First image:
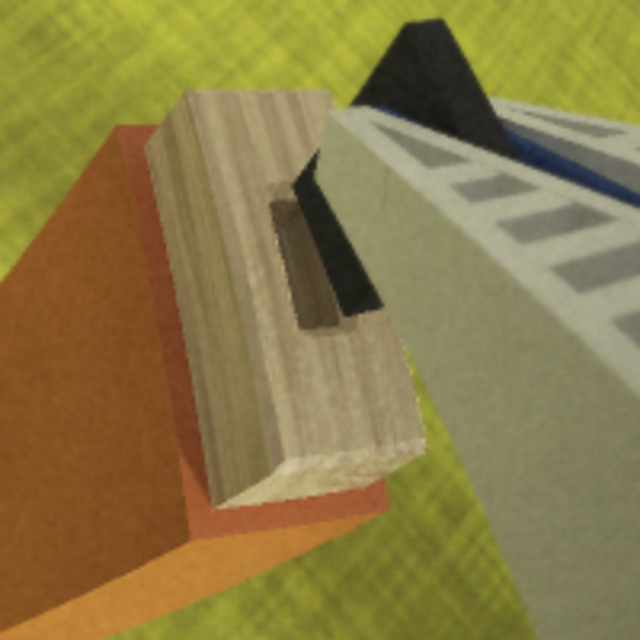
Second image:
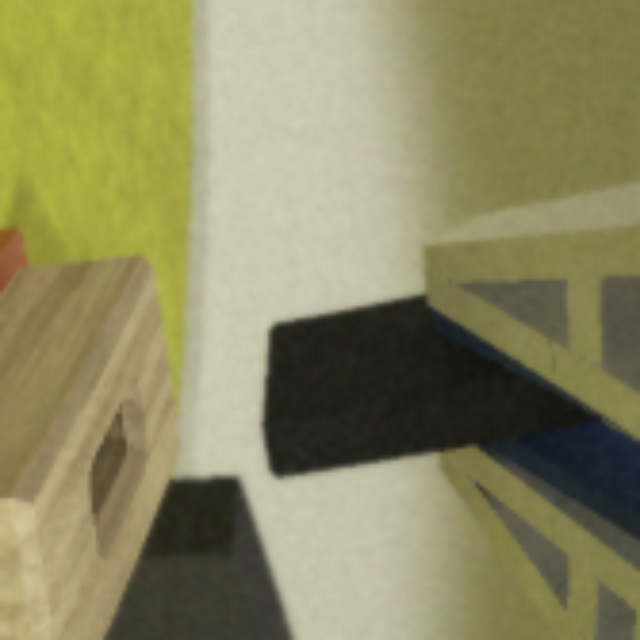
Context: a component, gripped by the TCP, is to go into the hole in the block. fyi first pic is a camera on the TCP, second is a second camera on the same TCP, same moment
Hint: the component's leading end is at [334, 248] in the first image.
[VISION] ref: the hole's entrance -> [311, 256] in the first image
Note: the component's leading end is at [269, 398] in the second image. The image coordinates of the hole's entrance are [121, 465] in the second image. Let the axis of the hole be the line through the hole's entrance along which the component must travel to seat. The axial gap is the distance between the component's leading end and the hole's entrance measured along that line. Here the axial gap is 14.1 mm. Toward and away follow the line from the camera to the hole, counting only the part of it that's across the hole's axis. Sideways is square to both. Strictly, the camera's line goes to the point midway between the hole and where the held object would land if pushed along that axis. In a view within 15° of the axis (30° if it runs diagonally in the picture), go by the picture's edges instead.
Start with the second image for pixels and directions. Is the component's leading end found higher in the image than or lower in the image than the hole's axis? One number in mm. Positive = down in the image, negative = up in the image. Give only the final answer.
-4.3
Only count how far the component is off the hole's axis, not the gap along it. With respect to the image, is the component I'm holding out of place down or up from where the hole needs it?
up
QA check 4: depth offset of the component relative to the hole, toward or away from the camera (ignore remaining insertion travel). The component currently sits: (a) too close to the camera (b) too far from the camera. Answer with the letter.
a
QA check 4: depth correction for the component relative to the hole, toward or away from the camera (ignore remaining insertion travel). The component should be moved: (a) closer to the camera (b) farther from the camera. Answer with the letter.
b
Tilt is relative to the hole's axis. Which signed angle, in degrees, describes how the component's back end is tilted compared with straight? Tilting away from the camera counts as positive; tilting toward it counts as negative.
+2.4°
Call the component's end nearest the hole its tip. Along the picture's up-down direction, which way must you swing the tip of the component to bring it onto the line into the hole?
Upward
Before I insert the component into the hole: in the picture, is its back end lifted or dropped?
Lifted
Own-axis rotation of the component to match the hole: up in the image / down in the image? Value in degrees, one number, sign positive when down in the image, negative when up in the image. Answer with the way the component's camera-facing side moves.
-5.2
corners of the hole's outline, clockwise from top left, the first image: [274, 194], [314, 192], [348, 320], [306, 324]
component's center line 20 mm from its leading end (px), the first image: [437, 120]
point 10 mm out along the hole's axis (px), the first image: [358, 210]
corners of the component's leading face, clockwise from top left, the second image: [268, 330], [276, 374], [268, 472], [261, 425]
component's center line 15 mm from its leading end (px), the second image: [465, 362]
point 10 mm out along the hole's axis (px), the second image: [238, 457]
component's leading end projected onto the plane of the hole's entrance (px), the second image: [91, 413]
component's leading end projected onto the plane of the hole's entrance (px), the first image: [265, 310]
